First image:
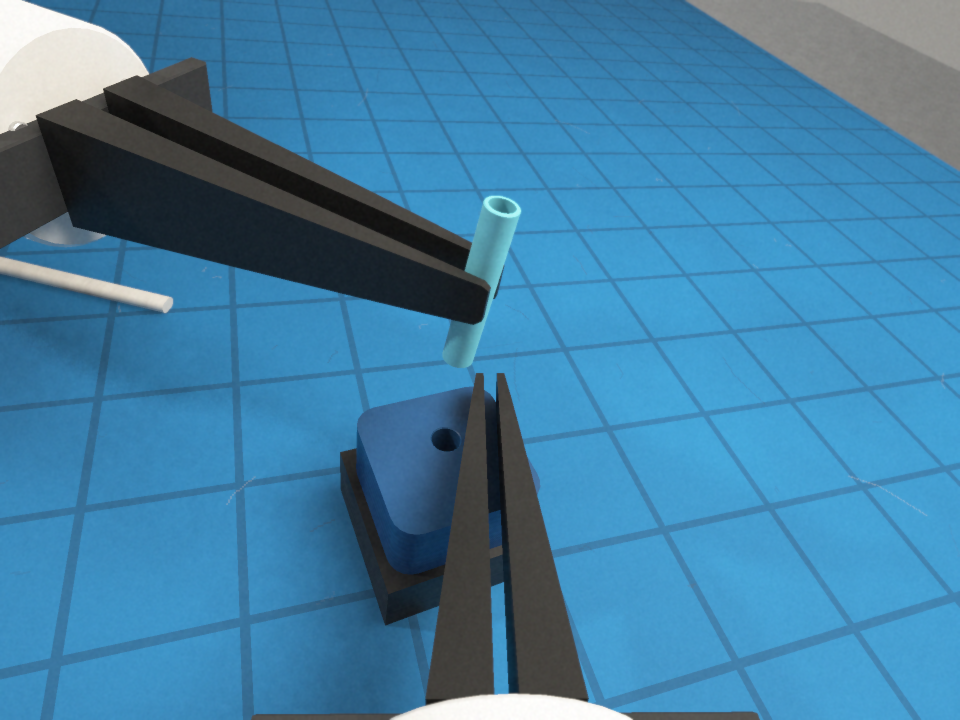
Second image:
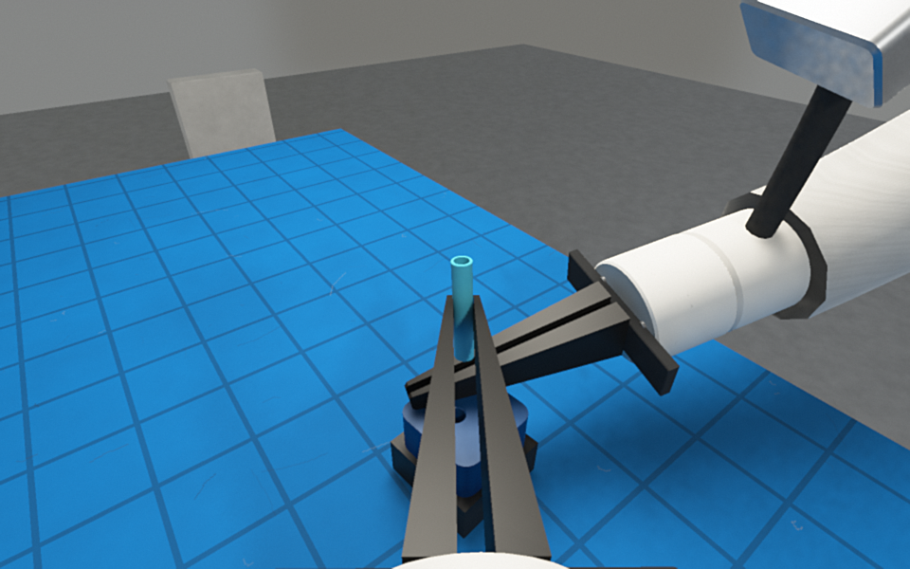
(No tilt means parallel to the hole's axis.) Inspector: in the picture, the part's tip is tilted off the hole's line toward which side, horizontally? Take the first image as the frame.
Left
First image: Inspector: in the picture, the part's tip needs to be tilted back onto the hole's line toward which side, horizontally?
Right
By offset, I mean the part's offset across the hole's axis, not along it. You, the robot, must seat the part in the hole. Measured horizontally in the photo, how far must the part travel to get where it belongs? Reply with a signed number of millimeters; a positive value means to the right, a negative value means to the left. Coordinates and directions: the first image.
+0.8 mm
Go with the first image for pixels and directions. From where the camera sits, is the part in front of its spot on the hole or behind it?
in front
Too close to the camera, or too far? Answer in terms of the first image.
Too close.
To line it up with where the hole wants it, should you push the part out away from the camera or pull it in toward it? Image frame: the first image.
Push out
